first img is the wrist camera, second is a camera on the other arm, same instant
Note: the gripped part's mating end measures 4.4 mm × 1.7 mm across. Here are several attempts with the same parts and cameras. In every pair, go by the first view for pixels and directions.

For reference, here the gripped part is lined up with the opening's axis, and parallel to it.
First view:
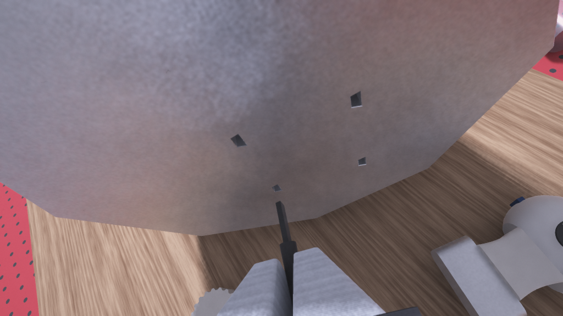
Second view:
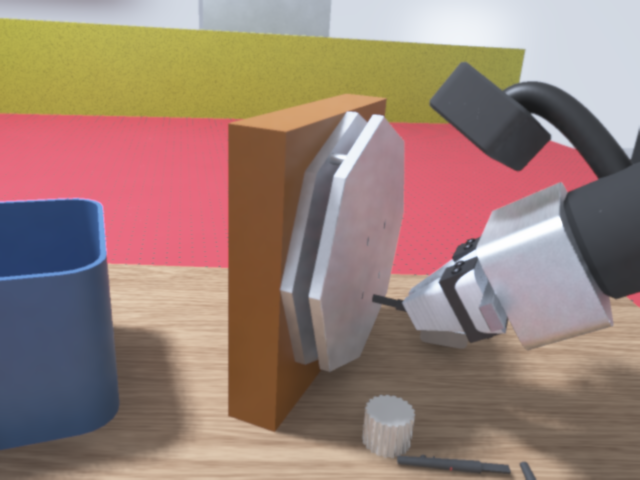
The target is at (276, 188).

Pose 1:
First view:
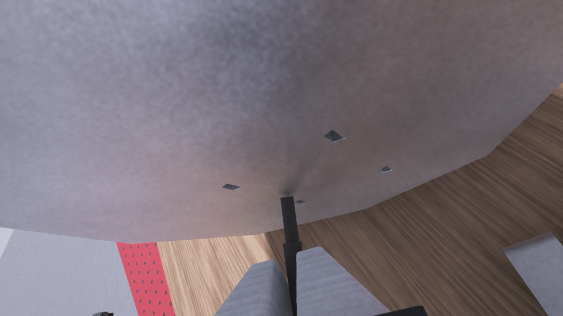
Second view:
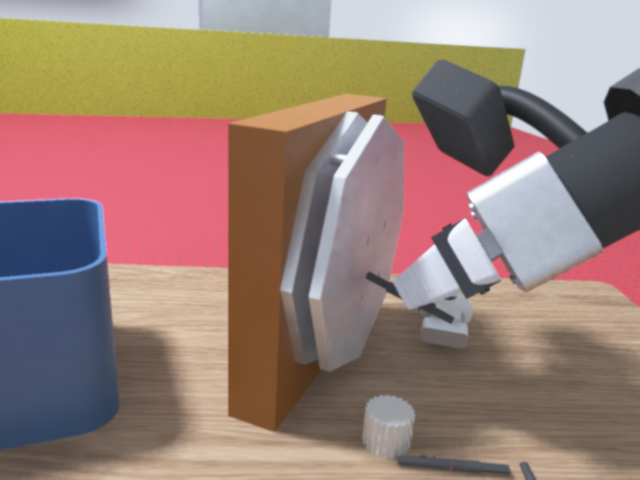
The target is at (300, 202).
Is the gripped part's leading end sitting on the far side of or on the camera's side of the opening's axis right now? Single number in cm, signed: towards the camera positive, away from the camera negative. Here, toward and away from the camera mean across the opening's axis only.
+1.0
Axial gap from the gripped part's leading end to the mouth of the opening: 0.1 cm

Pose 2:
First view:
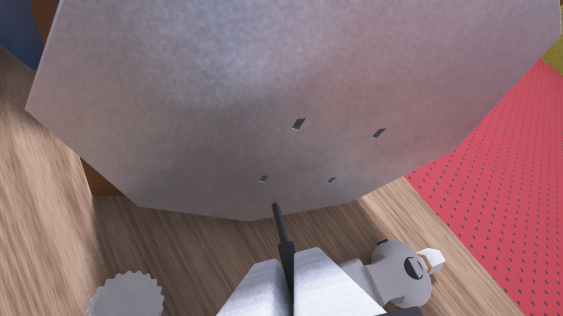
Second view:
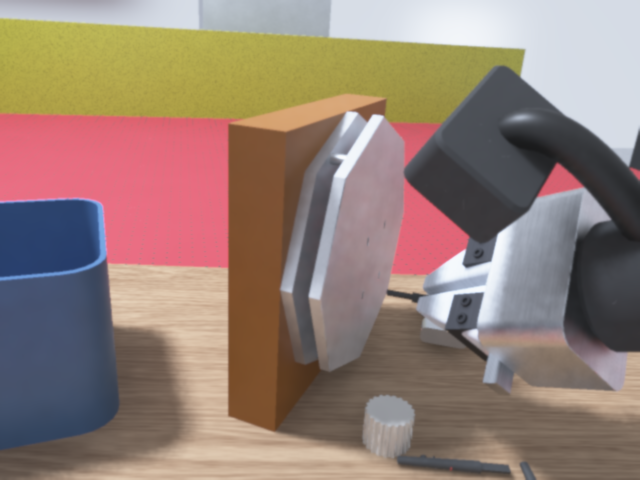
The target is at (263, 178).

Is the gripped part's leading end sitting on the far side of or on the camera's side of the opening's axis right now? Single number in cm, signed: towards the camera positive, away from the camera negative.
+0.5
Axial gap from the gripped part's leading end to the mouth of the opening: 1.3 cm
